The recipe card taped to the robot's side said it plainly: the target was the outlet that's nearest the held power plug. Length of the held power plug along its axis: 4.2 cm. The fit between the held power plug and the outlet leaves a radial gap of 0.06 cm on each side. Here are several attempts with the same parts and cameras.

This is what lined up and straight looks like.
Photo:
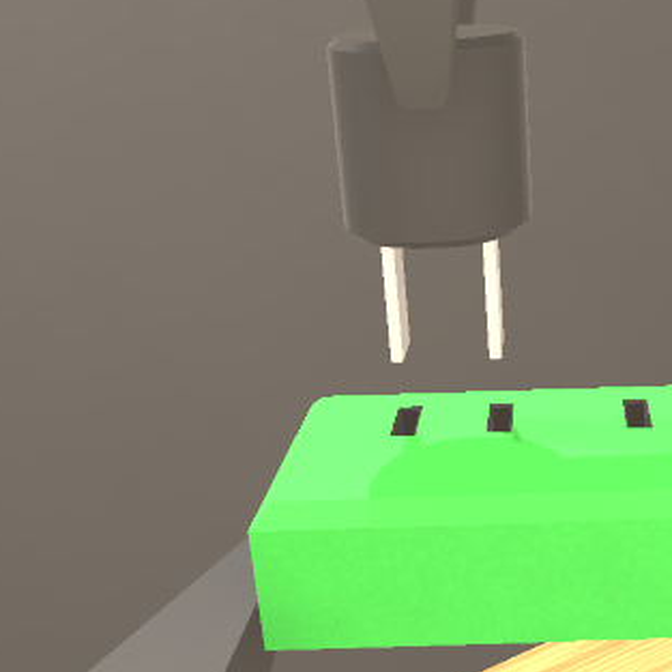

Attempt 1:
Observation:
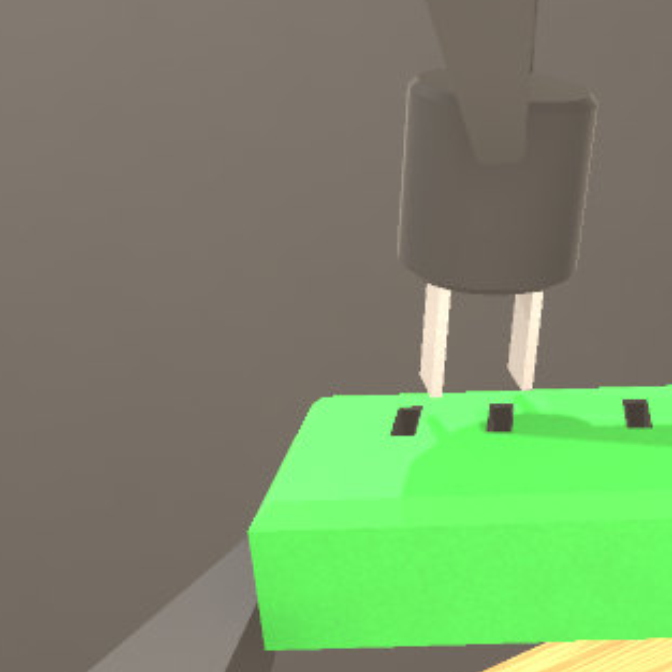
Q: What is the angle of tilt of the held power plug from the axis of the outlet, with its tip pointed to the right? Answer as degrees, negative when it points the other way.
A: -8.1
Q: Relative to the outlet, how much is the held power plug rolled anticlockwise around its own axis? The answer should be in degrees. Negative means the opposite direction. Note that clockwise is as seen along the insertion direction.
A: 20.3
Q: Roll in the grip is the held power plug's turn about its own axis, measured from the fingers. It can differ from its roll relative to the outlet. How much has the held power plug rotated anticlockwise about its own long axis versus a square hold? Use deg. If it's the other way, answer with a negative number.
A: 20.6
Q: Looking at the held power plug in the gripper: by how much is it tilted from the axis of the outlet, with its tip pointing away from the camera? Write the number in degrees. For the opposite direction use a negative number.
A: 3.0
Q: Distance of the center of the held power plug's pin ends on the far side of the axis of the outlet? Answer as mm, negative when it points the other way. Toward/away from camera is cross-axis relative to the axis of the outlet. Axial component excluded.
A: 2.7
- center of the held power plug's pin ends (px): (475, 384)
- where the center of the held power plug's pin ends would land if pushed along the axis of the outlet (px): (477, 407)

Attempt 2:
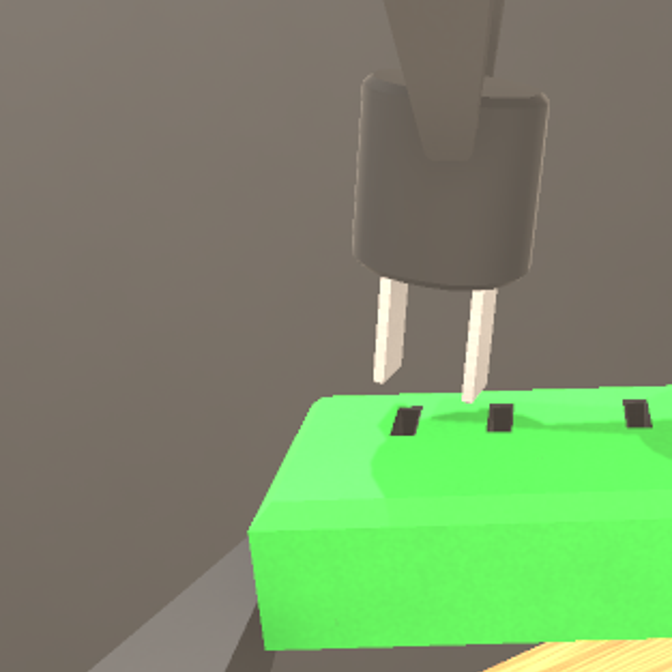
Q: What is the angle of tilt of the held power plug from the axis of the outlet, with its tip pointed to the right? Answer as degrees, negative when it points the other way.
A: -8.8
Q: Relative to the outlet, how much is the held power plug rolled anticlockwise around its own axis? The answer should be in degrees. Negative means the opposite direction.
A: -14.1
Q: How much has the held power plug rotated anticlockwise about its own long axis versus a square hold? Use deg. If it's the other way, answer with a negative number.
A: -14.2
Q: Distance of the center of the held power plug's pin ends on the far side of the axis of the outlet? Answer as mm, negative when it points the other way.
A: 3.5
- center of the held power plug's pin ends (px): (430, 385)
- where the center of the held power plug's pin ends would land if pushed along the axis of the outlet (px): (432, 409)

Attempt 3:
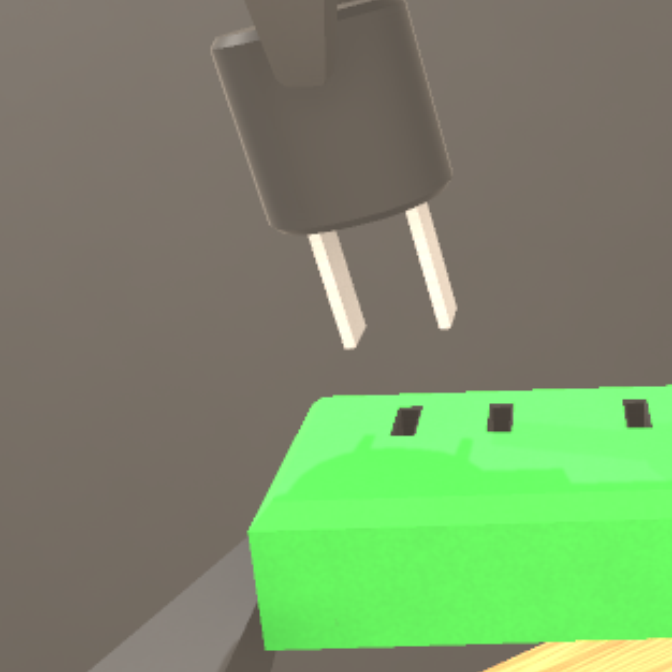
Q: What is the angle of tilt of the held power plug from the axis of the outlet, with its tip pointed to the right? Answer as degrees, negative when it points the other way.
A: 11.1
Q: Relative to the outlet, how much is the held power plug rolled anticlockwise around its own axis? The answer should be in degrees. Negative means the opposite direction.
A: -1.6
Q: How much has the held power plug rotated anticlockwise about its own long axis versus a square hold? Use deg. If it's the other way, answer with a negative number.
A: -1.7
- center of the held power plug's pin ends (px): (402, 330)
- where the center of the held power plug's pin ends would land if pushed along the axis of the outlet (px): (410, 420)

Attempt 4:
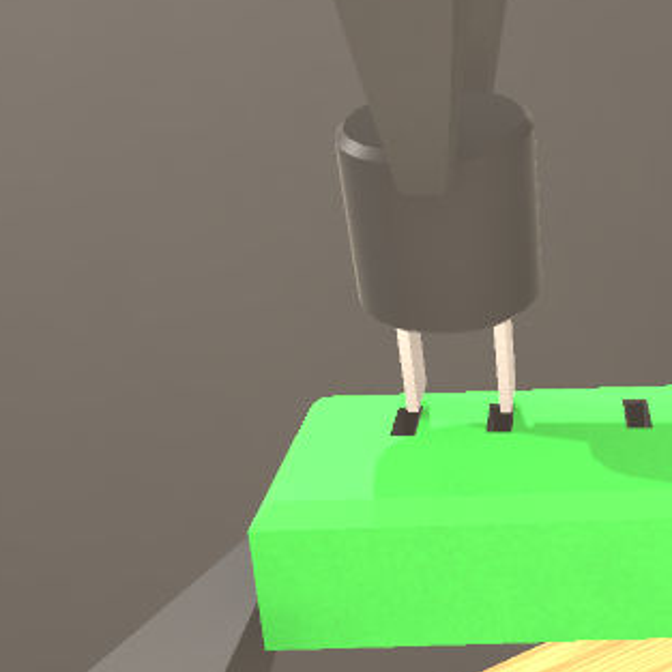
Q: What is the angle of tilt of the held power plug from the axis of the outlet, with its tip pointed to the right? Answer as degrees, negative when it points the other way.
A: 1.6
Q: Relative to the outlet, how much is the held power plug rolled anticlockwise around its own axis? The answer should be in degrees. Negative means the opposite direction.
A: -3.8
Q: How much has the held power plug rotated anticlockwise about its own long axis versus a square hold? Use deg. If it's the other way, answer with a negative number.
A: 0.1
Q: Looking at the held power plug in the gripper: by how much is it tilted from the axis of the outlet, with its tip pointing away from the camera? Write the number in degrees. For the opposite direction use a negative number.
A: 11.2
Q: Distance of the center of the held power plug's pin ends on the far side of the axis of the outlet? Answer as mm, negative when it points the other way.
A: 3.5
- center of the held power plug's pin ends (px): (462, 399)
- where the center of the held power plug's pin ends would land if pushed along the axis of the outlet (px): (463, 406)

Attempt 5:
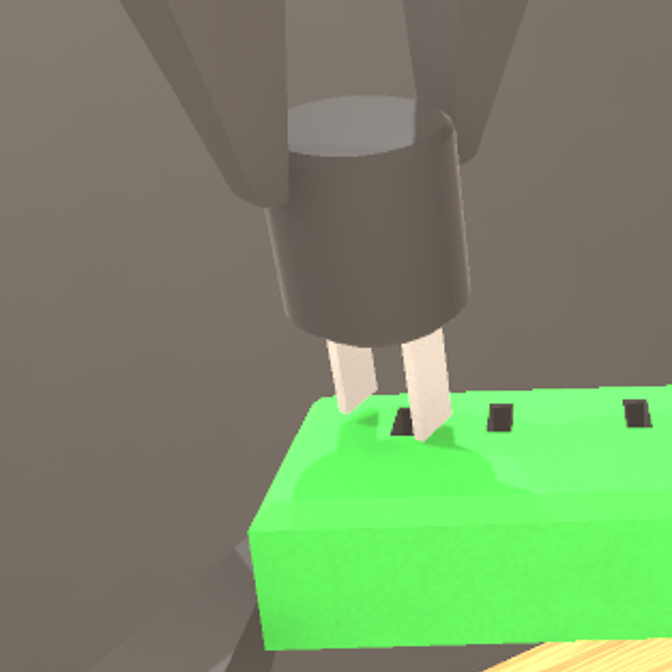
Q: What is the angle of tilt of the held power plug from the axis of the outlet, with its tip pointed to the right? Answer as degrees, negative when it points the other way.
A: 2.2
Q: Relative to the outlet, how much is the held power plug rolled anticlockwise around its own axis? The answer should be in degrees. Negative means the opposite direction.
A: -30.3
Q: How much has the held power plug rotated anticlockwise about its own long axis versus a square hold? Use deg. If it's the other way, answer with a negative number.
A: 16.5
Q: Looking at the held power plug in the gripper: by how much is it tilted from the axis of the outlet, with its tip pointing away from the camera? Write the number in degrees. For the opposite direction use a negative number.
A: 9.6
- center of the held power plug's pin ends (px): (395, 415)
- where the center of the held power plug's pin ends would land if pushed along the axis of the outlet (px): (396, 422)

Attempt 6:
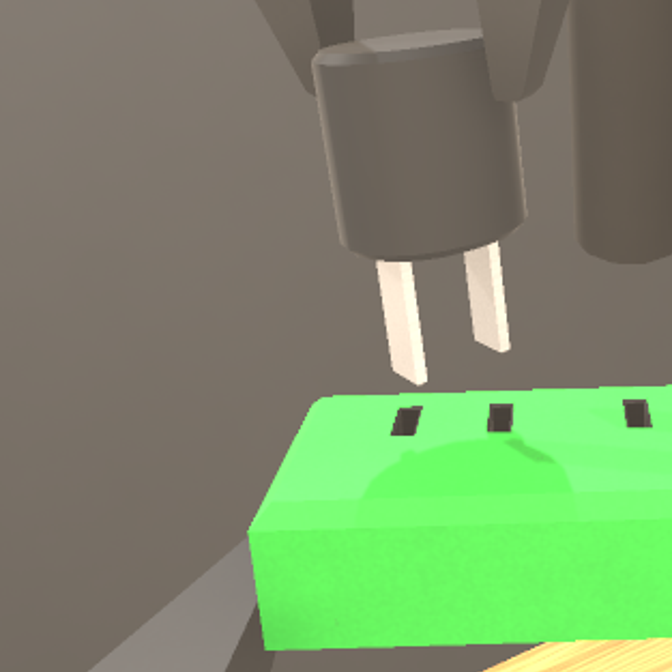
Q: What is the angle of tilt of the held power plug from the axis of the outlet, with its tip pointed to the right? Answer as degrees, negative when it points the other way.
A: 3.2
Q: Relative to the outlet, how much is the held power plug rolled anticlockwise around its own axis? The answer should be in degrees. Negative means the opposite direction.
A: 37.7
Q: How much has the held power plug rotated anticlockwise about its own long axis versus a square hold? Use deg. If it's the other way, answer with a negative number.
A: -28.5
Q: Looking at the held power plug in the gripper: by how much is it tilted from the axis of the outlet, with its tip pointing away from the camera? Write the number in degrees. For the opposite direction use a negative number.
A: -0.5
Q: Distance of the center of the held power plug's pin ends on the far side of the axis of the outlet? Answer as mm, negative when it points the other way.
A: -1.7
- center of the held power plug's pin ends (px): (452, 362)
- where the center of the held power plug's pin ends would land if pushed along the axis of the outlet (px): (456, 424)

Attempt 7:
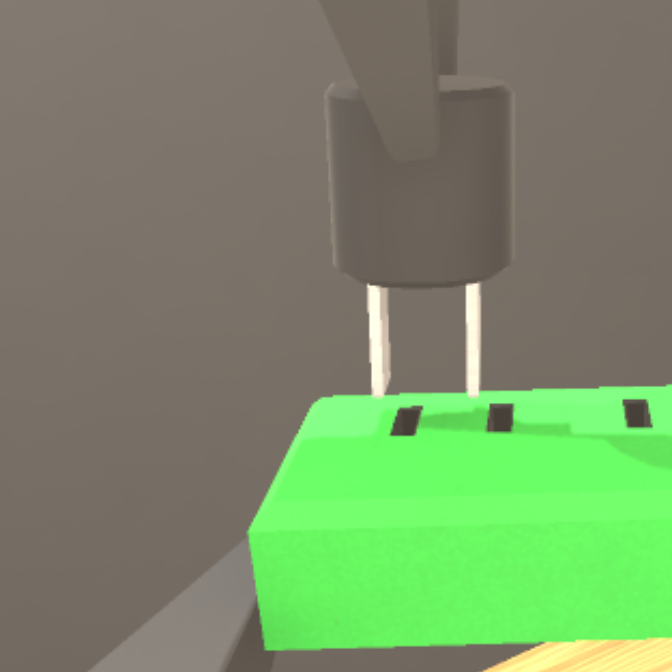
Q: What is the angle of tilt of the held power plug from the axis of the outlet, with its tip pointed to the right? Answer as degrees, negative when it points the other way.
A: -2.7
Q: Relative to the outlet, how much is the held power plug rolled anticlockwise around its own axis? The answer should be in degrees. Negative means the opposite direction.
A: 0.9
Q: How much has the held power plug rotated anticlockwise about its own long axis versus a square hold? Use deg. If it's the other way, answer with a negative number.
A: 0.0
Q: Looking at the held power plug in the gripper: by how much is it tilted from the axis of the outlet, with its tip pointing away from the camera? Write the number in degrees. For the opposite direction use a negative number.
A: -2.0
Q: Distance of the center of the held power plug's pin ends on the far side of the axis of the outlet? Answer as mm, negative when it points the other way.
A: 2.9
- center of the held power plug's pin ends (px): (428, 389)
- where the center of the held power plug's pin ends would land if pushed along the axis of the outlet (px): (429, 411)
